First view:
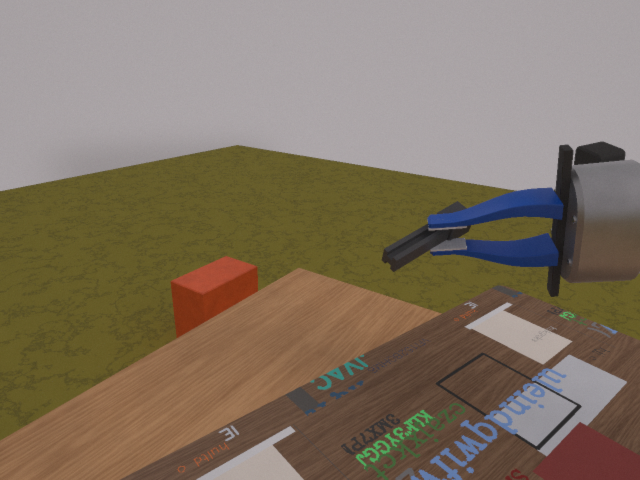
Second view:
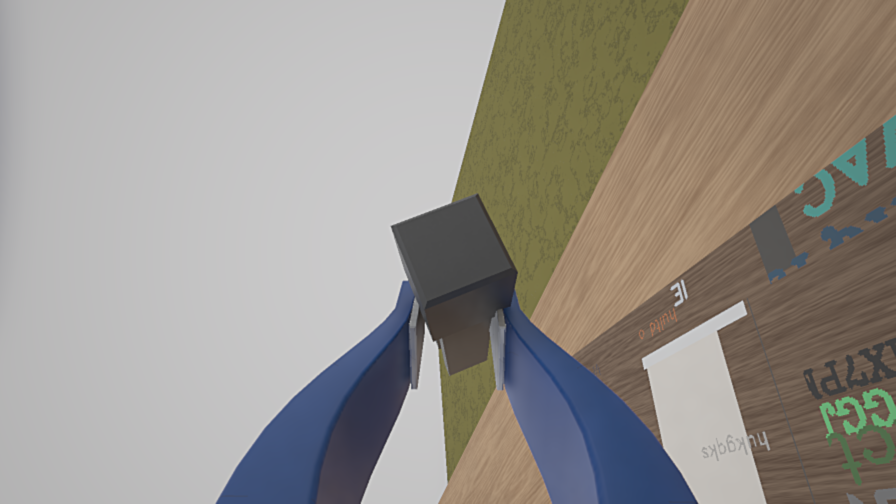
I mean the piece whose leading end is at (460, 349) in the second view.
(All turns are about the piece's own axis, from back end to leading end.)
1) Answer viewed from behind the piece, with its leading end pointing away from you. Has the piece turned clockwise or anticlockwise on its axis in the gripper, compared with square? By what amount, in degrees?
Anticlockwise, 23 deg

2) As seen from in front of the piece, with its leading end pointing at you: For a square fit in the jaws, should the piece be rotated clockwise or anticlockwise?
Anticlockwise

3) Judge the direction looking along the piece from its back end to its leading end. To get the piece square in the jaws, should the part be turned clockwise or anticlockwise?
Clockwise
